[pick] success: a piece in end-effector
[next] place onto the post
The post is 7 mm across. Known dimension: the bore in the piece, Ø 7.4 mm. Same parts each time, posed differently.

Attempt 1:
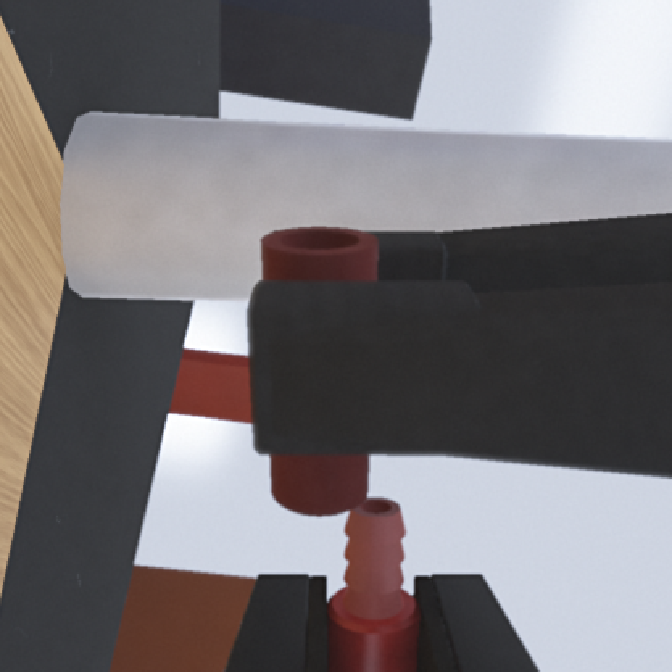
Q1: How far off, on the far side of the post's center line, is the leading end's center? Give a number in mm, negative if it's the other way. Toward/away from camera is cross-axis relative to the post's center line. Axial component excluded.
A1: -0.7
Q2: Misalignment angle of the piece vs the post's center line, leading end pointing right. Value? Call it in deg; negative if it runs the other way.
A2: 0
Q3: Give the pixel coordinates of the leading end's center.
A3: (319, 490)
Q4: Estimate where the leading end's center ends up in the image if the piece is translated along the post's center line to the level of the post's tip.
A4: (319, 508)

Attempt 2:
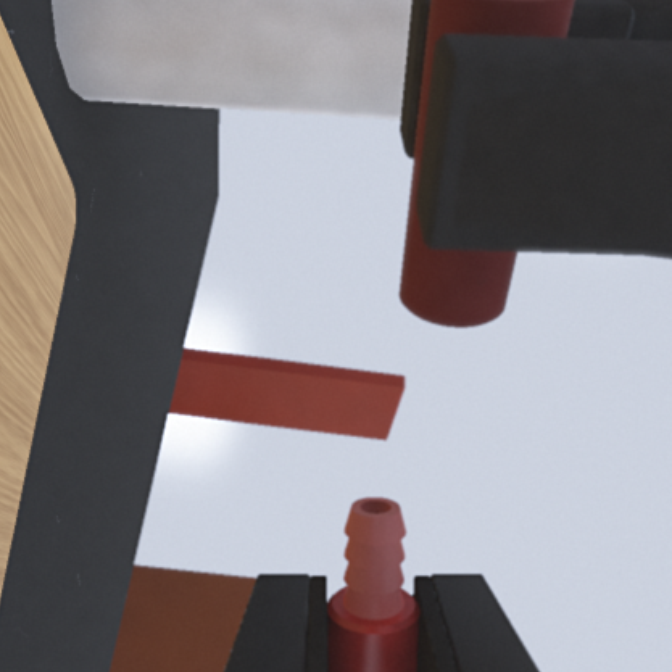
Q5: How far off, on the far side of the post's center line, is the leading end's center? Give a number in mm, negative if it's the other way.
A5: 1.4
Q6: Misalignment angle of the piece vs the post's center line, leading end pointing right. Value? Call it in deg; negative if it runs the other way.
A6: -4
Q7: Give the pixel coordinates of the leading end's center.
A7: (451, 300)
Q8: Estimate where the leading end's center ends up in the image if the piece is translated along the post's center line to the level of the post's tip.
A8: (439, 504)

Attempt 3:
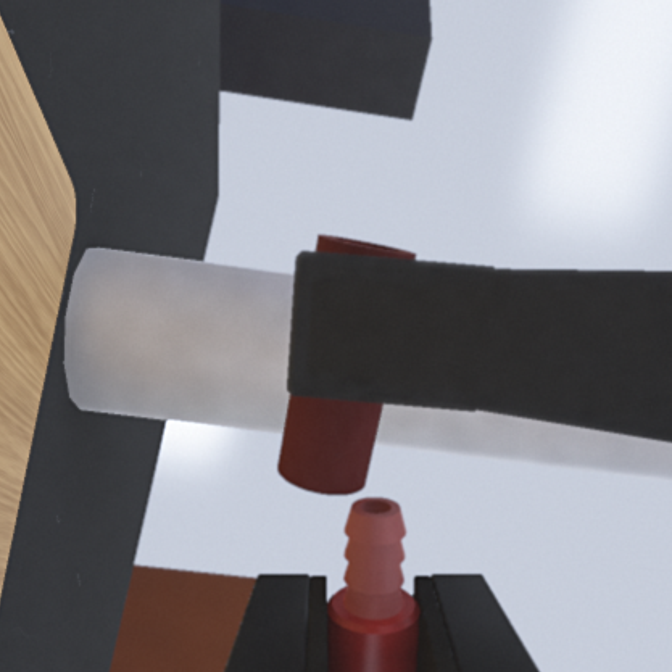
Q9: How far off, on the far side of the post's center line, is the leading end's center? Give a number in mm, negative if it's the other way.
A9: 5.7
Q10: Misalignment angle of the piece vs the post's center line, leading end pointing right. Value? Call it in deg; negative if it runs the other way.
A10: -11
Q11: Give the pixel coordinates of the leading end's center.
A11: (321, 477)
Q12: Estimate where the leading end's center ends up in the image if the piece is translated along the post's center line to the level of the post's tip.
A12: (321, 485)

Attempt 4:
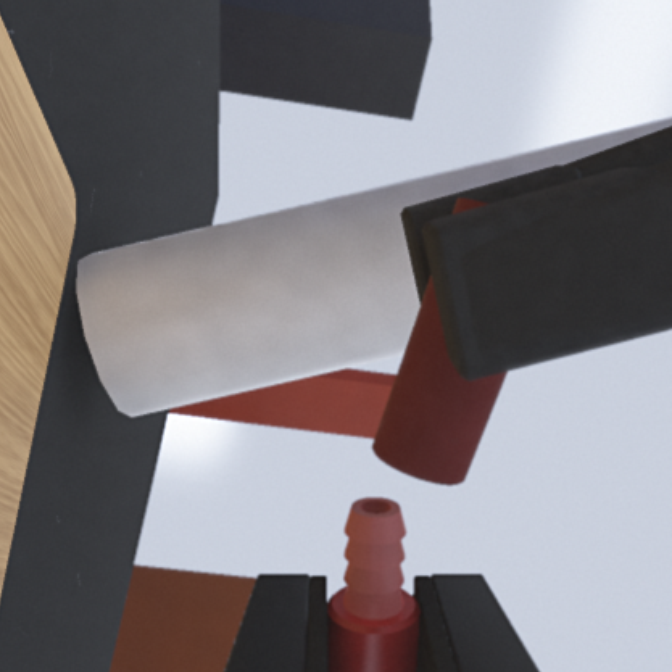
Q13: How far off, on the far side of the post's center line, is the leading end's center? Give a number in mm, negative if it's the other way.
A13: 0.6
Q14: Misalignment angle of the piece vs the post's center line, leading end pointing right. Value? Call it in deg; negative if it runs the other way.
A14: -17
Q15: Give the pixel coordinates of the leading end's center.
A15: (417, 464)
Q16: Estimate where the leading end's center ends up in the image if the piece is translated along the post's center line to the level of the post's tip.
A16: (415, 506)

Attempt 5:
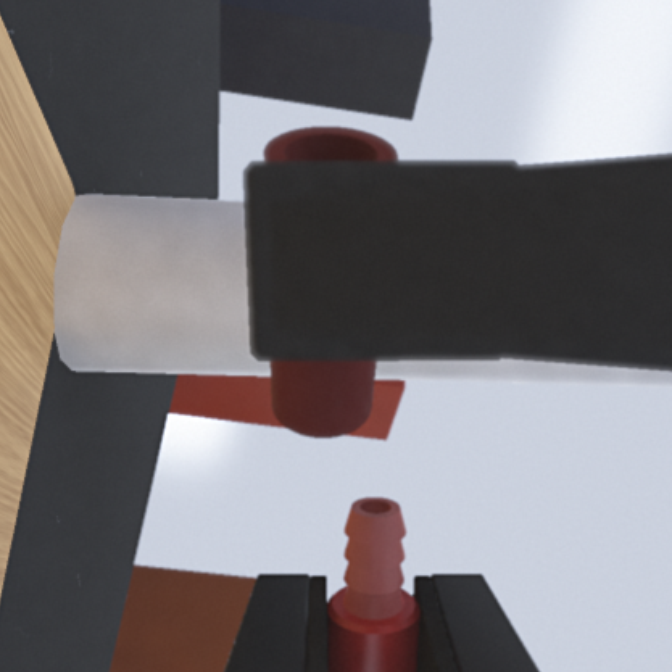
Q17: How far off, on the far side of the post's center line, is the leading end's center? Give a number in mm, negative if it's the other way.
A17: 0.5
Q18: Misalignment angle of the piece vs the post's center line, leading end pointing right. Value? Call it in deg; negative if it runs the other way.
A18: -3
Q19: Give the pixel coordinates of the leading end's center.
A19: (321, 405)
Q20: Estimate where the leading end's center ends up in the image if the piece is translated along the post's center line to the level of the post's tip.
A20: (321, 504)
